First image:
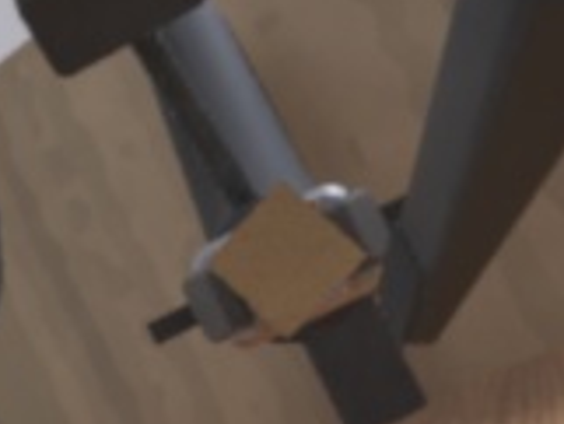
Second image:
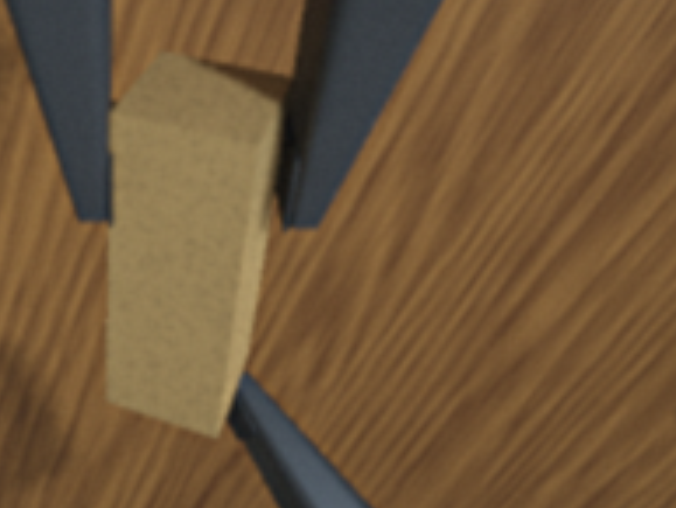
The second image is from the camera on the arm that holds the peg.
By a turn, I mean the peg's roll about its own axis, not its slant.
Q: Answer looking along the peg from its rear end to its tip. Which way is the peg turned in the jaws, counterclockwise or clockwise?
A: clockwise

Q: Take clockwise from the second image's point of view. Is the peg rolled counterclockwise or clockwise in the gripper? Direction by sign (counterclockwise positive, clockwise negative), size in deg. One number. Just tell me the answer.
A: -20

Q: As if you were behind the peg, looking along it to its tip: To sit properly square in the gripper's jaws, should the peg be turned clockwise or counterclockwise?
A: counterclockwise

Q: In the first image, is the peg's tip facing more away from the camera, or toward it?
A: toward

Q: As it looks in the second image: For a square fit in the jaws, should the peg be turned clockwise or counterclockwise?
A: counterclockwise
